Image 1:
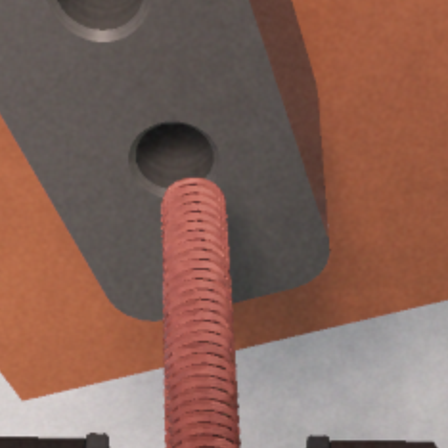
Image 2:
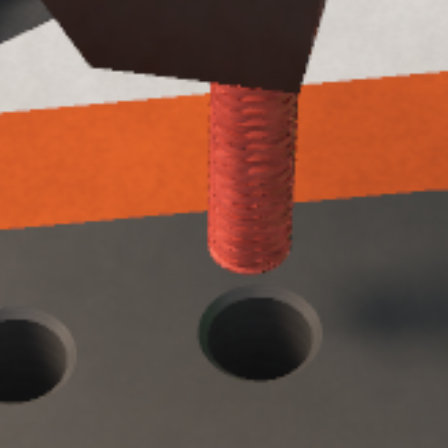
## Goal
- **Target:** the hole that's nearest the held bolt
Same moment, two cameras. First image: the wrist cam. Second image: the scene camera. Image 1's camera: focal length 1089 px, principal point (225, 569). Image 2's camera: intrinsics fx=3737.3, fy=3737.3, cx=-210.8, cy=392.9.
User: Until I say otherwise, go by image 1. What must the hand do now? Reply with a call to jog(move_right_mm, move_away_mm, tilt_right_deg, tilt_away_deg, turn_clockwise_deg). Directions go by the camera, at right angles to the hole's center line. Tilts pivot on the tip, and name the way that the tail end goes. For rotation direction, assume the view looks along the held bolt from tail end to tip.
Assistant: jog(-1.9, 1.4, -2, 0, 0)
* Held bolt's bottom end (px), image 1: (193, 202)
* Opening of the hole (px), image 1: (174, 161)
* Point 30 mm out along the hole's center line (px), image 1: (166, 403)
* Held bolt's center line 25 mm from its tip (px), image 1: (201, 415)
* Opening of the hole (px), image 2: (259, 333)
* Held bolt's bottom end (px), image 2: (249, 244)
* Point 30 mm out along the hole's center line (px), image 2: (266, 54)
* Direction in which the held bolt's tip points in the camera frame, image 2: [0.07, 0.62, 0.78]
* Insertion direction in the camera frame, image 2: [0.09, 0.59, 0.80]
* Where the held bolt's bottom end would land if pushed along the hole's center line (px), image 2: (248, 308)
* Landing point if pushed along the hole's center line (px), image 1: (194, 150)

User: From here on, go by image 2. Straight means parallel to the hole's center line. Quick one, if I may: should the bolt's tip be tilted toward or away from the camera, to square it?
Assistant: Away
